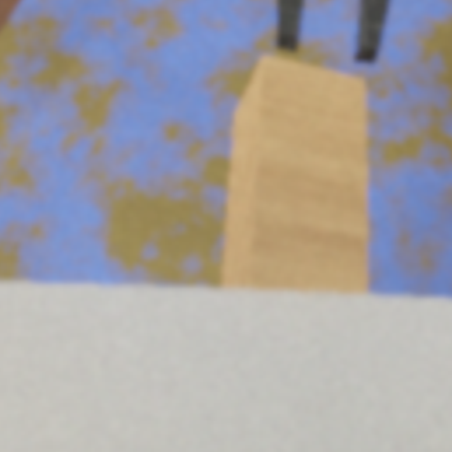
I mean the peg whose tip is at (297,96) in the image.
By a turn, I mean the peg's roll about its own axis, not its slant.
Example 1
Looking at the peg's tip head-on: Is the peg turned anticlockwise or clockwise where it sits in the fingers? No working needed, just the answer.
Anticlockwise

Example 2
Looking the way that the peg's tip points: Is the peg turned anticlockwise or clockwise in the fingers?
Clockwise

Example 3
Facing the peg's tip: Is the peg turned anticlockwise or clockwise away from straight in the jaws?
Anticlockwise

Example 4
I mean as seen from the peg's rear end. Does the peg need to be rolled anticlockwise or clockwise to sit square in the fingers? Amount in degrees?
18.2 degrees anticlockwise

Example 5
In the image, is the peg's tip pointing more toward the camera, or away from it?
Away
